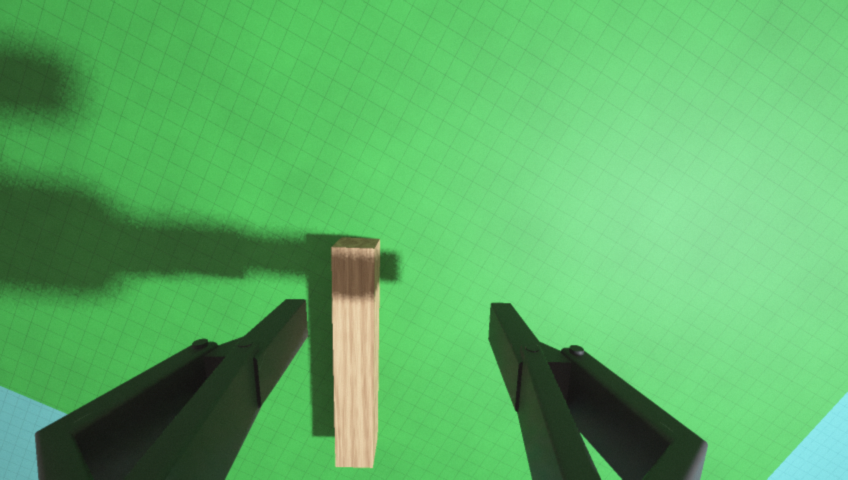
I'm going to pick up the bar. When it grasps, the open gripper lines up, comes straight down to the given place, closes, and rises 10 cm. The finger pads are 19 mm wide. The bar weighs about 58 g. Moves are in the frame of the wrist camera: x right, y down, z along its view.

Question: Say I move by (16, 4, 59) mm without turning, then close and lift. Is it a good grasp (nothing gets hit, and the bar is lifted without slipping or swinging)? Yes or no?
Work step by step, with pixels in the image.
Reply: Open fingertips: (363, 304) and (497, 306)
Their height above the table: 10 mm
Way in: a finger hits the bar at (358, 329).
Answer: No

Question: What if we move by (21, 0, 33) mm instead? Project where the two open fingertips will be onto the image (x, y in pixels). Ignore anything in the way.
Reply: (364, 305) and (515, 308)
